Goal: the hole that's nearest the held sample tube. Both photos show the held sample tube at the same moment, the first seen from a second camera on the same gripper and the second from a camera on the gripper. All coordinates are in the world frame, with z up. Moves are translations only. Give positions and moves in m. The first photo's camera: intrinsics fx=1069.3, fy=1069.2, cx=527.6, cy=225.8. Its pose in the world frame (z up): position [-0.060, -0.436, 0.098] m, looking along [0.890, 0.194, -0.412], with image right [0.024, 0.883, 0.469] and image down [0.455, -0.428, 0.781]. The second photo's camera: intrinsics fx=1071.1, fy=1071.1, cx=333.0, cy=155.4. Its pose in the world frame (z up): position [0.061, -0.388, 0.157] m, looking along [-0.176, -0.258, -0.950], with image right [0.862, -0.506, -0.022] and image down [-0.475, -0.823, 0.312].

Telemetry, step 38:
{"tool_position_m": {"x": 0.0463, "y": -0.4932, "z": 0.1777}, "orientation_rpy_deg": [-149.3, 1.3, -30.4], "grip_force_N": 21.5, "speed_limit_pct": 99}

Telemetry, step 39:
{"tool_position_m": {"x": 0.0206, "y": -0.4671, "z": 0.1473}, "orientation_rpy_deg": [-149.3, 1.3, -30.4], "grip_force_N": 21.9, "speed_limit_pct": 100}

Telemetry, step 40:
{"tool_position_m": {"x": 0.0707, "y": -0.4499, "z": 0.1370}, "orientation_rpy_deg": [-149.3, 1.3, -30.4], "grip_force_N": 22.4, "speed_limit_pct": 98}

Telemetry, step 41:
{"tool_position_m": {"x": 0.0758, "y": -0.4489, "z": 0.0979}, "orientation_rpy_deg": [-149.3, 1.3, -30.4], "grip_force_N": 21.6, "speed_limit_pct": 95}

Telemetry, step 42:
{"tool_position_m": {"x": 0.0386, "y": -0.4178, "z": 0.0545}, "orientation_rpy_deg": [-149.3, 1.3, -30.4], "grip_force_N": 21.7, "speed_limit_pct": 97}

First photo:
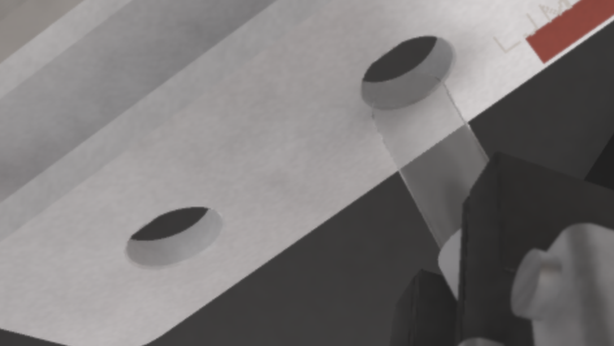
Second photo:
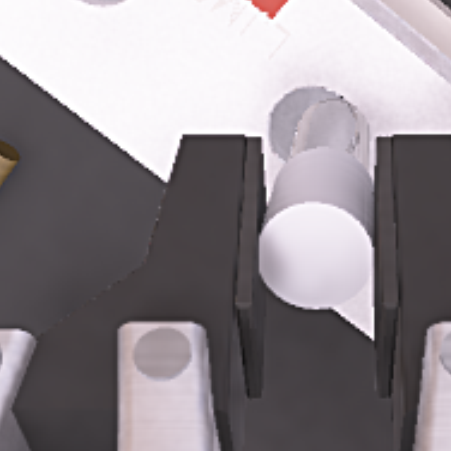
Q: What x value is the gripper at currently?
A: 0.0386 m

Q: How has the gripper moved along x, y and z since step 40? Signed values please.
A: {"x": -0.0321, "y": 0.0321, "z": -0.0825}

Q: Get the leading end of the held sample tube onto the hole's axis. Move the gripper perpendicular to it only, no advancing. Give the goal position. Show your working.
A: Now at {"x": 0.0386, "y": -0.4178, "z": 0.0545}
Move by {"x": -0.0024, "y": 0.0012, "z": 0.0000}
x: 0.0386 - 0.0024 = 0.0362
y: -0.4178 + 0.0012 = -0.4166
z: 0.0545 + 0.0000 = 0.0545
=> {"x": 0.0362, "y": -0.4166, "z": 0.0545}
